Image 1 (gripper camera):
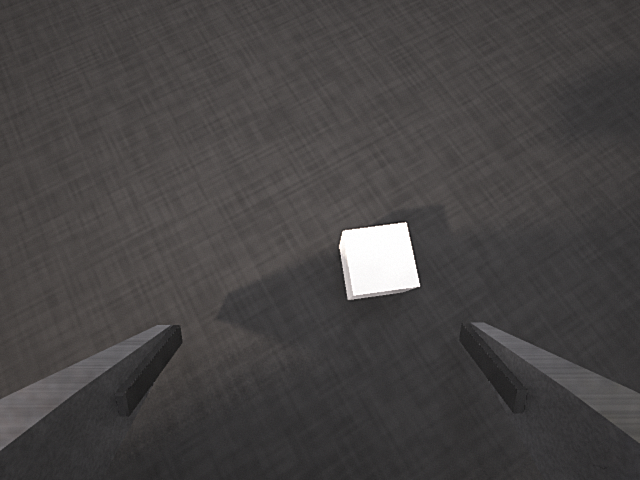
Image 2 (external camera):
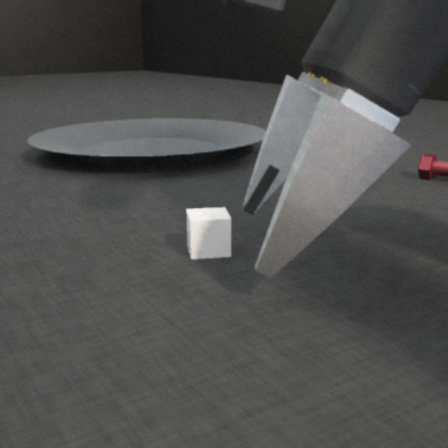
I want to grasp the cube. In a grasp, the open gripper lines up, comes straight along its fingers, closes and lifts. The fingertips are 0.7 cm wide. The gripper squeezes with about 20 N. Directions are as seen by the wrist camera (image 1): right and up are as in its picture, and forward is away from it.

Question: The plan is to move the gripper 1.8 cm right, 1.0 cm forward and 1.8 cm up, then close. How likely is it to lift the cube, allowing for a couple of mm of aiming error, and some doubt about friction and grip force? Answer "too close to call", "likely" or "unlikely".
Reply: likely

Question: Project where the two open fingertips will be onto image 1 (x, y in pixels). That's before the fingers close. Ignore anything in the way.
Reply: (246, 274) and (499, 272)

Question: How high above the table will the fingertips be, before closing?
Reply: 0.9 cm

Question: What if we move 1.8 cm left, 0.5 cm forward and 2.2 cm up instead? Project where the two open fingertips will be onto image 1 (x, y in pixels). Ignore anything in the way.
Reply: (134, 263) and (398, 261)
